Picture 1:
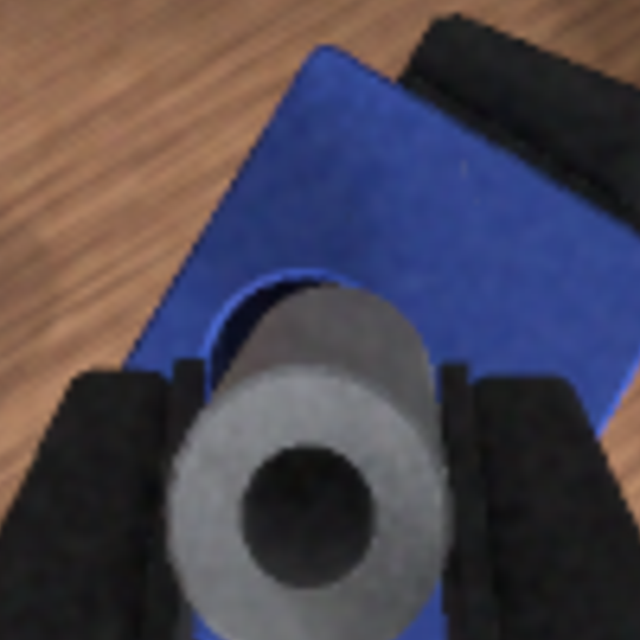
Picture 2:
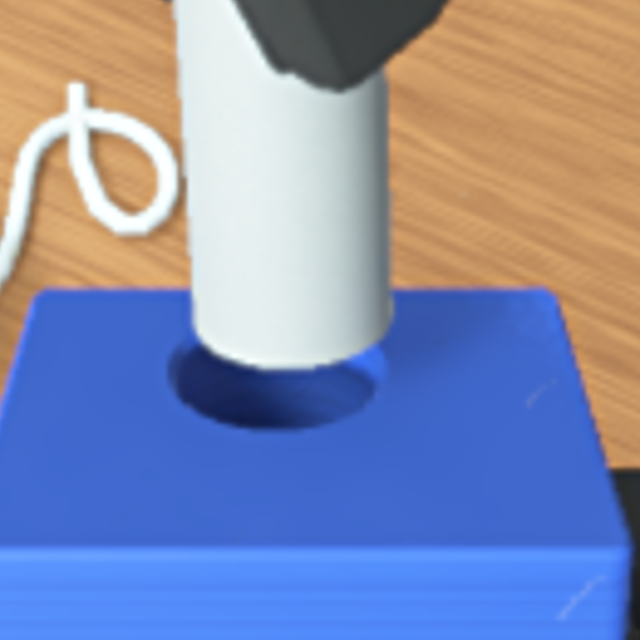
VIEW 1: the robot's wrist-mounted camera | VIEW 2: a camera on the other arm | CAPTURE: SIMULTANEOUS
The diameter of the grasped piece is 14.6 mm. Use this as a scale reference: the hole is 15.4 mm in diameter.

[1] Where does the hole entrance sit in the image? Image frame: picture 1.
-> (305, 380)
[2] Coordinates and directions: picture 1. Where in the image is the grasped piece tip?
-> (335, 386)
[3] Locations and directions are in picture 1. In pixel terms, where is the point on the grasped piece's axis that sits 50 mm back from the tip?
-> (309, 508)
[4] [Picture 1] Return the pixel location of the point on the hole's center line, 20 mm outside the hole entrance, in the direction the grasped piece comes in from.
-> (302, 408)
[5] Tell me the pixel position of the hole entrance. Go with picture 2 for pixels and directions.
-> (277, 367)
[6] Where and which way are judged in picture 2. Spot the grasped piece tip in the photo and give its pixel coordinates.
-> (293, 314)
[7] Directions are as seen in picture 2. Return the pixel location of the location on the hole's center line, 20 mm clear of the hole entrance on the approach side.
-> (276, 124)
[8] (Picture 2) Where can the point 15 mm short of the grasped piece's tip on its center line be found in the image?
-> (285, 126)
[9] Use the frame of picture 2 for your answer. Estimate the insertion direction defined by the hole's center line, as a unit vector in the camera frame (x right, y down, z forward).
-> [0.00, 0.95, 0.30]
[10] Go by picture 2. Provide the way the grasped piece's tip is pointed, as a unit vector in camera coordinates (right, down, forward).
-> [0.04, 0.96, 0.29]
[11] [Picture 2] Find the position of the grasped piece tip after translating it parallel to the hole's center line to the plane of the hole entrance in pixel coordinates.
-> (293, 381)
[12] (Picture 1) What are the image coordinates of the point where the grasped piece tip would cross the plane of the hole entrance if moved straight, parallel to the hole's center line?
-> (335, 379)
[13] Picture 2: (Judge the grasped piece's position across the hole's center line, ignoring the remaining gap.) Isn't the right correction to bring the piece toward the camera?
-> No
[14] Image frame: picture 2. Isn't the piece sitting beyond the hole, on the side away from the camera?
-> No
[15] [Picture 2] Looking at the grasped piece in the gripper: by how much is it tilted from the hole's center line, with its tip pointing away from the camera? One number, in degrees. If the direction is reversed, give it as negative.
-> -1
